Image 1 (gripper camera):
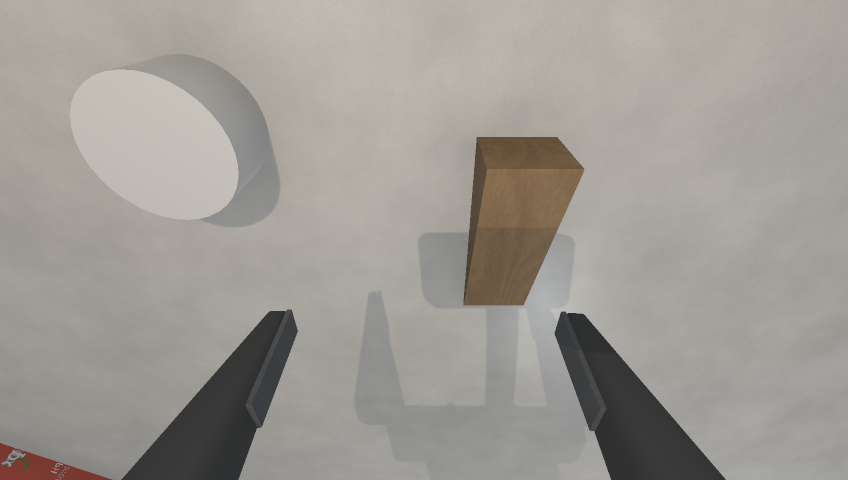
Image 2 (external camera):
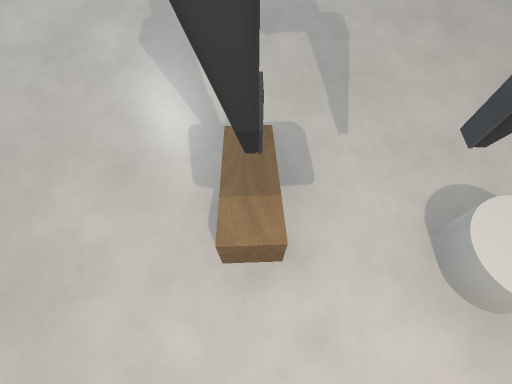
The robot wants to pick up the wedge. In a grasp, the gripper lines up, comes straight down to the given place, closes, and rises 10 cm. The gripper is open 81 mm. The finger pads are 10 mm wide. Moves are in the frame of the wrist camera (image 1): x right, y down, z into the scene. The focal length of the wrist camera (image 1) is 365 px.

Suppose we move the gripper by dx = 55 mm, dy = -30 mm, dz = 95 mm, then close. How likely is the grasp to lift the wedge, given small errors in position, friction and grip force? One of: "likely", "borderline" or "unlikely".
likely

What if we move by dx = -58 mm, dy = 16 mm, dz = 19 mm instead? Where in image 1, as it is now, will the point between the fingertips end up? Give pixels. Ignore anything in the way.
(263, 353)

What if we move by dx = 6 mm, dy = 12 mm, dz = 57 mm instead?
(437, 320)

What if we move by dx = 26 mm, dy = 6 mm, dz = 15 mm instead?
(501, 328)

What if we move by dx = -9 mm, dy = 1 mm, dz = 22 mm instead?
(400, 311)

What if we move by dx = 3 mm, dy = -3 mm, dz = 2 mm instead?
(435, 310)

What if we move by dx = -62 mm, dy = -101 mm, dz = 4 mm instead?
(232, 2)

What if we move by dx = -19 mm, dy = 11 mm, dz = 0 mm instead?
(363, 355)

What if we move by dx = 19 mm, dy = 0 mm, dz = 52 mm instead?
(466, 295)
